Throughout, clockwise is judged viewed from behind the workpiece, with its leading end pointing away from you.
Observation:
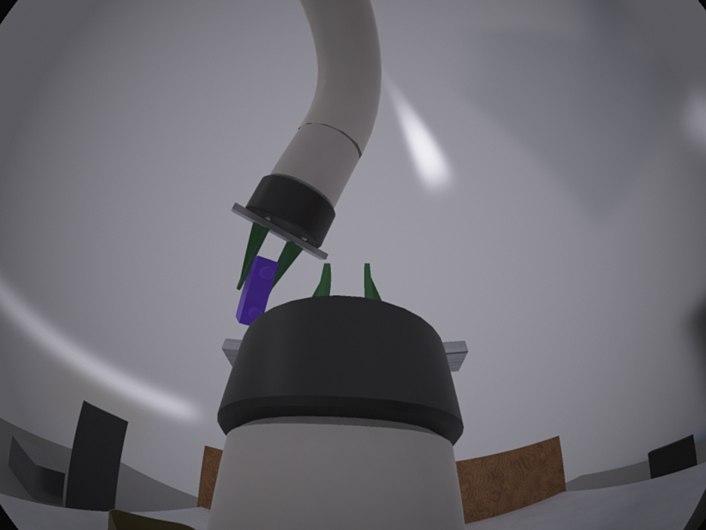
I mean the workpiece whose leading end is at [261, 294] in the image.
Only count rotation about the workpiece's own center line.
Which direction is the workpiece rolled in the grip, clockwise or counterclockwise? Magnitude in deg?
8° clockwise
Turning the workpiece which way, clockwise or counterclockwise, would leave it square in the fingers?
counterclockwise
